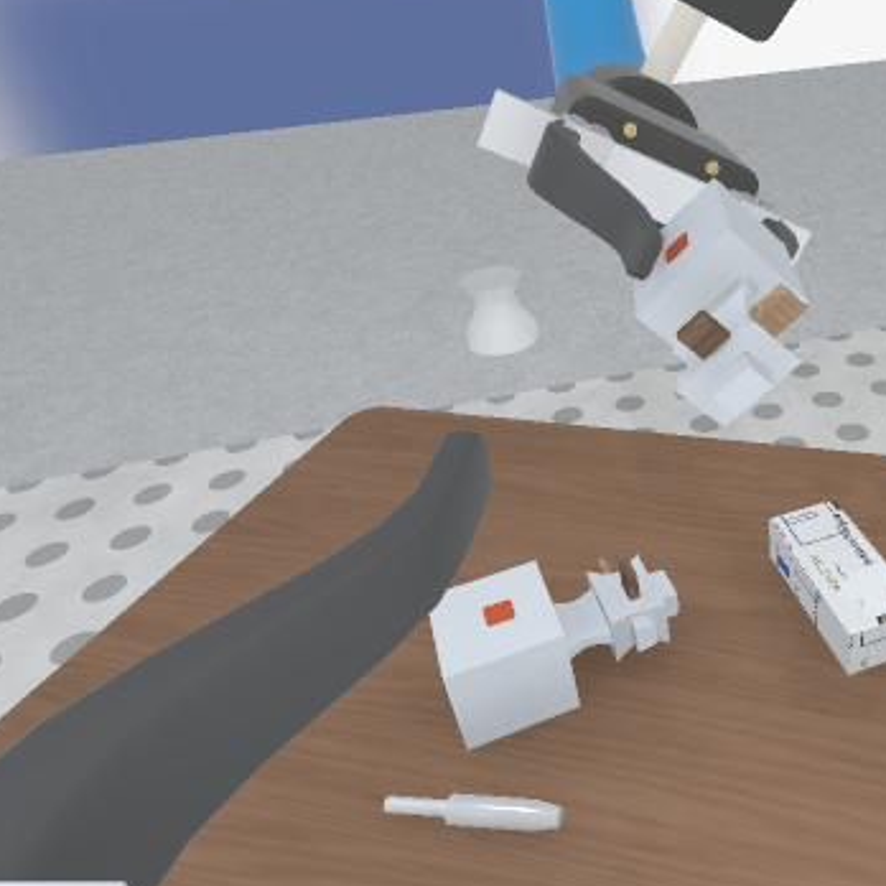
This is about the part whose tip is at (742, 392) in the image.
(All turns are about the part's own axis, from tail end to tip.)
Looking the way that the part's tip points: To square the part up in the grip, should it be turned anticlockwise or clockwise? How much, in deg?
18 degrees clockwise
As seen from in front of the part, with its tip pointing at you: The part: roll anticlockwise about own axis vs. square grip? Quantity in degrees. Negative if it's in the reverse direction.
-18
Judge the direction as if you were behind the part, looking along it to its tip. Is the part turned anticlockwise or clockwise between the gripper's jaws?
anticlockwise
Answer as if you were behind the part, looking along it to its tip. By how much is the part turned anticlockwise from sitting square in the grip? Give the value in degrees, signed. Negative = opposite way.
+18
